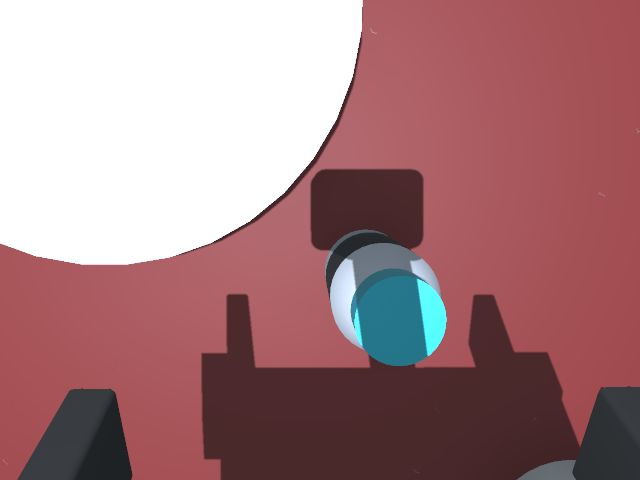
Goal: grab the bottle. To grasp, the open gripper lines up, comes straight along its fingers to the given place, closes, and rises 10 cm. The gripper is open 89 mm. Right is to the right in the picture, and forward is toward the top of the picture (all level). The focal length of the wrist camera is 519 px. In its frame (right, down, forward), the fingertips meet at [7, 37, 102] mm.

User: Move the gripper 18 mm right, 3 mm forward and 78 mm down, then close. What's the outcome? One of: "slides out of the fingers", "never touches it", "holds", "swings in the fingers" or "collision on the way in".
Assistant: holds

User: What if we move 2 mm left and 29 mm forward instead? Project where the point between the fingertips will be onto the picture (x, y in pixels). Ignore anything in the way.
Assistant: [349, 280]

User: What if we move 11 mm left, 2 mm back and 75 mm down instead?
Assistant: [302, 330]
